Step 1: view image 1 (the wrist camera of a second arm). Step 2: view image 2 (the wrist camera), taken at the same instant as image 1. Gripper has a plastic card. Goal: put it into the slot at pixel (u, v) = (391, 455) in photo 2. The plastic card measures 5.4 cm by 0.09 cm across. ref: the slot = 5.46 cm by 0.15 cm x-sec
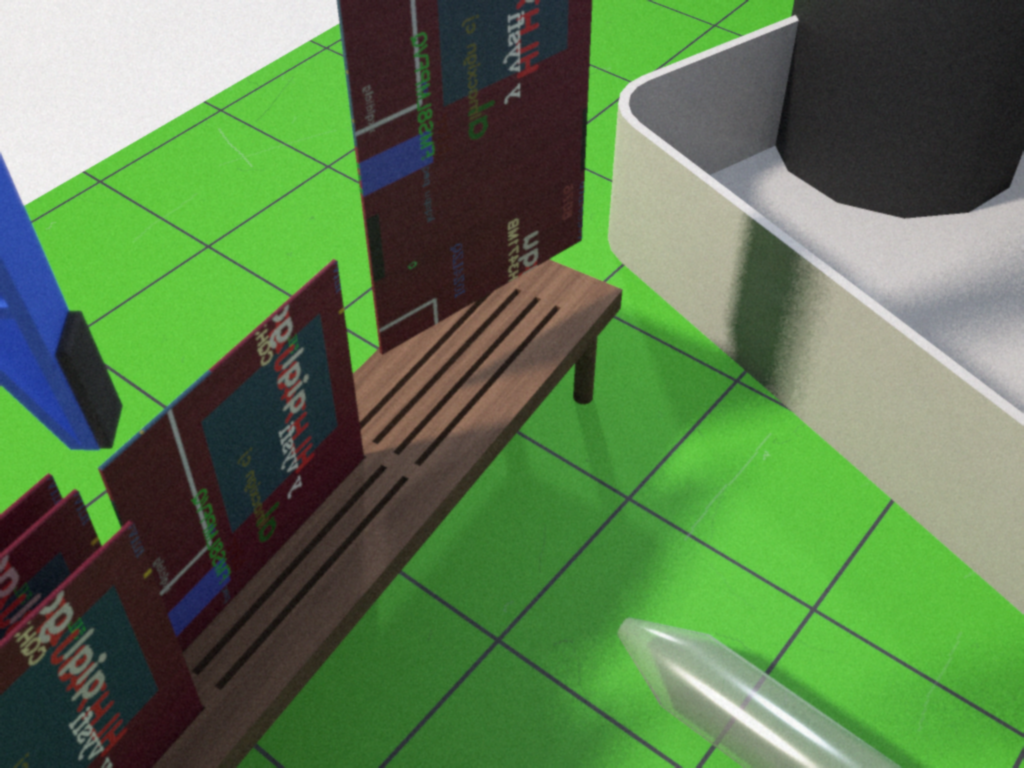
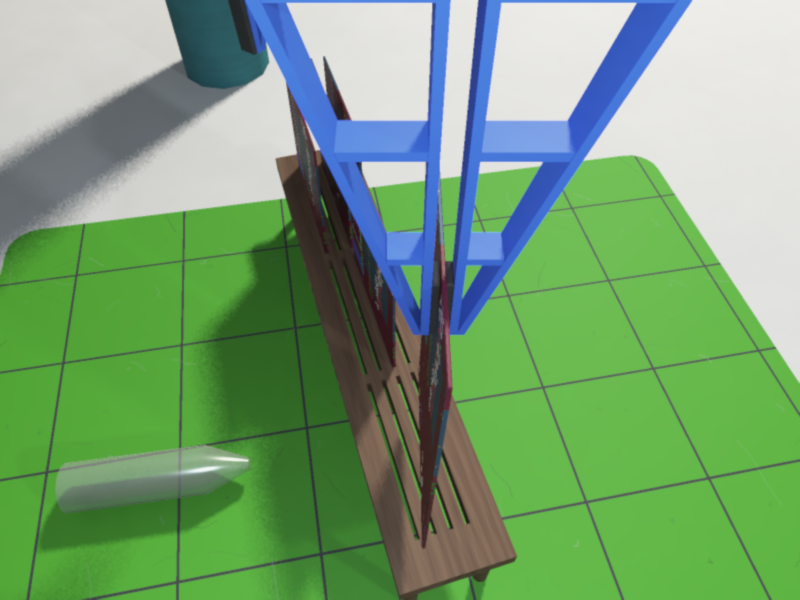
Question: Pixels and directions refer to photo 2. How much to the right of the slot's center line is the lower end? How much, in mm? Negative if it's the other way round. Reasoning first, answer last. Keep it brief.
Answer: Lower end at (421, 453), slot at (391, 455)
Gap along the axis ≈ 14.8 mm
Pushed straight in, it lands at (419, 473)
Its miss has a component of 29.2 px to the right
Scale that way ≈ 3.18 px/mm
Offset = 29.2 / 3.18 = 9.2 mm
Answer: 9.2

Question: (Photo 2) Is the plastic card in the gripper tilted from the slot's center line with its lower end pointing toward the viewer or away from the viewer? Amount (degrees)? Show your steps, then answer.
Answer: If it were straight, the plastic card would be seen about 24° from end-on
It's seen about 24° from end-on
Its top leans 24 - 24 = 0°
Answer: 0°

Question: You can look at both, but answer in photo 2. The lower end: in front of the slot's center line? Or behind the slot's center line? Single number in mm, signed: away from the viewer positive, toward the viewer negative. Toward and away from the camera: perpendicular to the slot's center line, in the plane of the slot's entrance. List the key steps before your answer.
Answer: Photo 2: lower end at (421, 453), slot at (391, 455)
Photo 1: lower end at (485, 294), slot at (492, 380)
Let g be the gap along the axis, d the offset away from photo 2's camera, and s the offset to the right in photo 2
s ≈ 9.2 mm
In photo 2 it looks 0.4 mm out along the axis: 0.4 g + 0.91 d - 0.05 s = 0.4
In photo 1 it looks 17.9 mm out along the axis: 0.69 g - 0.44 d + 0.58 s = 17.9
Solving: g = 14.7 mm, d = -5.5 mm
Answer: -5.5

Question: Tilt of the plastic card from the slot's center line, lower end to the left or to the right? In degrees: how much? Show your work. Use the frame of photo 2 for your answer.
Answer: Lower end at (421, 453)
50 mm back along its center line: (431, 363)
If it were straight, that would be at (428, 363)
The difference has a component of 2.6 px to the right
At about 4.34 px/mm, that's 2.6 / 4.34 = 0.6 mm
Its top leans asin(0.6 / 50) = 1° that way, so its lower end points to the left
Answer: Left, 1°

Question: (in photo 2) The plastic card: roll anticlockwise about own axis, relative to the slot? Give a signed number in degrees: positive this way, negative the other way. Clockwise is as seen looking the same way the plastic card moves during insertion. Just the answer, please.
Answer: -17

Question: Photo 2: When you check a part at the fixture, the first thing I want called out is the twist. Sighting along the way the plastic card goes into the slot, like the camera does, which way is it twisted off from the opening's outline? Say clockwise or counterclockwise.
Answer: clockwise
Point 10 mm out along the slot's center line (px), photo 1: (491, 347)
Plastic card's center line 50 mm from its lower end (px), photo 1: (479, 85)
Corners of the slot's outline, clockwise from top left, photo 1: (553, 307), (559, 309), (422, 463), (416, 460)
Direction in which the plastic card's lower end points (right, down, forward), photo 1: [0.01, 0.69, 0.72]
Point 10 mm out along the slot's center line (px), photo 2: (390, 441)
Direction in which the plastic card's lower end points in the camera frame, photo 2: [-0.02, 0.61, 0.79]
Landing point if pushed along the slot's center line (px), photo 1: (486, 345)

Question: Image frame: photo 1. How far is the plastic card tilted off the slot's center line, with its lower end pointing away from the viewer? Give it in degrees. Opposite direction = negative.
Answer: 0
